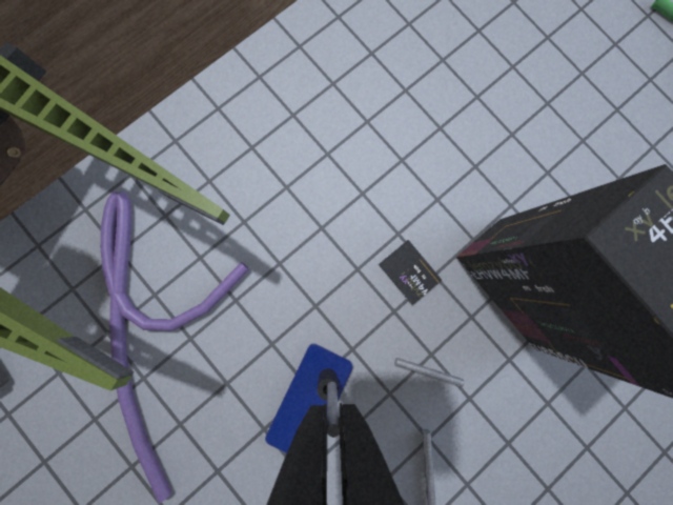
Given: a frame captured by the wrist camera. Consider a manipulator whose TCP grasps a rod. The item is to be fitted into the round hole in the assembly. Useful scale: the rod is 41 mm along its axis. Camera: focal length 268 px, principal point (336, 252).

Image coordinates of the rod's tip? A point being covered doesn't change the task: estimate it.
(331, 386)
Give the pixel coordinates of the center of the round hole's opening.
(327, 389)
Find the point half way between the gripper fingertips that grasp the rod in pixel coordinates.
(333, 418)
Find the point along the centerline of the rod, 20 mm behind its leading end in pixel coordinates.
(332, 404)
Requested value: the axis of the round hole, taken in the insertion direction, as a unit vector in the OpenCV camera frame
[-0.03, 0.09, 1.00]
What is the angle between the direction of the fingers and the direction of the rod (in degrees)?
15.6
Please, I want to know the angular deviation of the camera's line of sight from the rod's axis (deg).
20.4
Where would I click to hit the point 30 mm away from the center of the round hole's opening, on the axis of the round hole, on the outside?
(327, 420)
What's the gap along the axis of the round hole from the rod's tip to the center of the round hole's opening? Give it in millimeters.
1.5 mm
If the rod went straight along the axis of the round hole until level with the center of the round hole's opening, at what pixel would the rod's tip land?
(331, 385)
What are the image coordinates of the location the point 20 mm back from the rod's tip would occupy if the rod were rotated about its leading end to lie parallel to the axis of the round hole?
(332, 405)
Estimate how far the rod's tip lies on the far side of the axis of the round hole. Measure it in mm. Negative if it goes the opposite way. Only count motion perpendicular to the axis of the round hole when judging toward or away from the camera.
-2.2
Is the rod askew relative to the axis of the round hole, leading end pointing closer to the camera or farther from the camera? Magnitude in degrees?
1.0° farther
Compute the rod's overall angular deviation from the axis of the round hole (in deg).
1.0
